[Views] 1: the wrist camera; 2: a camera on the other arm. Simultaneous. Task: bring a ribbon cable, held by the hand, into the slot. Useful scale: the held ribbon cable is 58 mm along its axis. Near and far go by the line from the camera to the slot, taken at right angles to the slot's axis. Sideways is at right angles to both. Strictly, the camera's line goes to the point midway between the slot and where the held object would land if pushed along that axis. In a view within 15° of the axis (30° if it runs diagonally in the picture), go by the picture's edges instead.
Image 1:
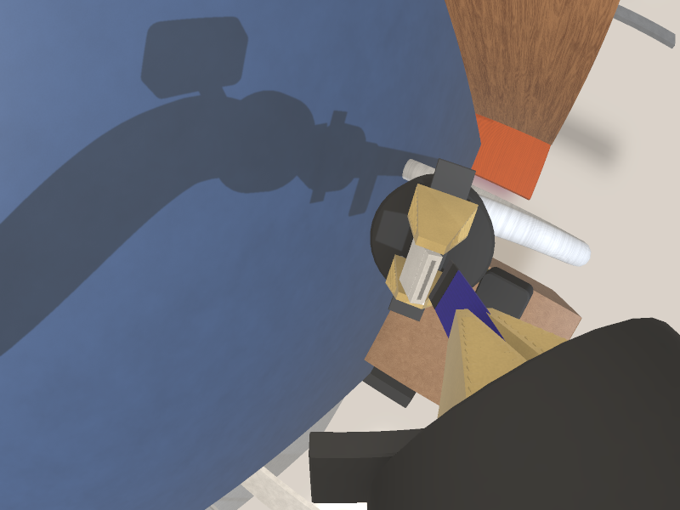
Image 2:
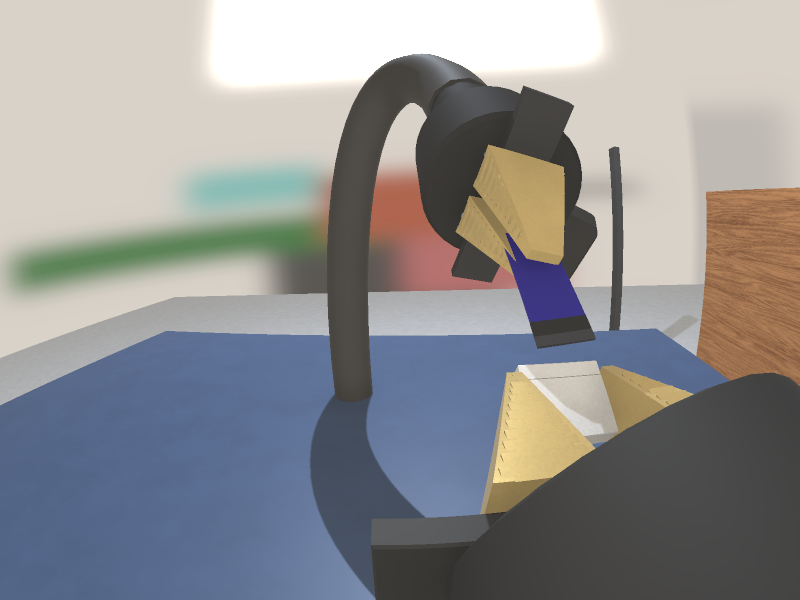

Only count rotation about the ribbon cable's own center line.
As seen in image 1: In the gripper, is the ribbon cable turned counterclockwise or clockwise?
clockwise
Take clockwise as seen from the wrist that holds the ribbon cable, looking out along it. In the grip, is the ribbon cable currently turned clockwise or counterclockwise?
clockwise
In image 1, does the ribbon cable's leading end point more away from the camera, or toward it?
away
